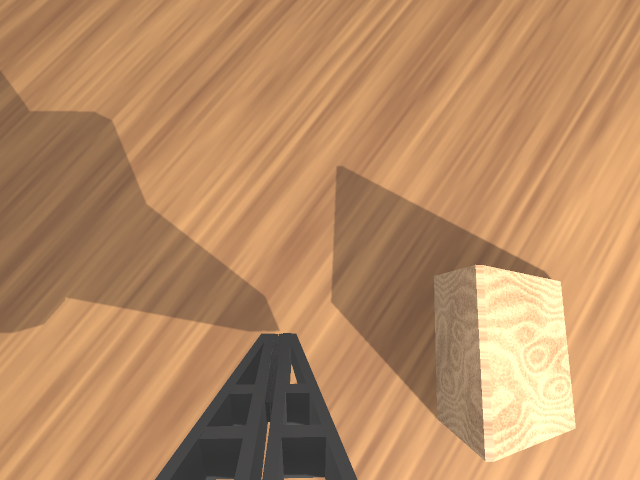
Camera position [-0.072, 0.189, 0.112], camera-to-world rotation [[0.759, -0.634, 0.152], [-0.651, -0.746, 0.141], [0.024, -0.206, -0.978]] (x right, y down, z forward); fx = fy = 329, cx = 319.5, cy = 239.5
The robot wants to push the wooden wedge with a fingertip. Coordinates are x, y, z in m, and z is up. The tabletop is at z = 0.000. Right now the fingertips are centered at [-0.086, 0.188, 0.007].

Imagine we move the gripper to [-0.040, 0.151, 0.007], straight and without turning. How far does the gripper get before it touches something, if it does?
About 0.034 m
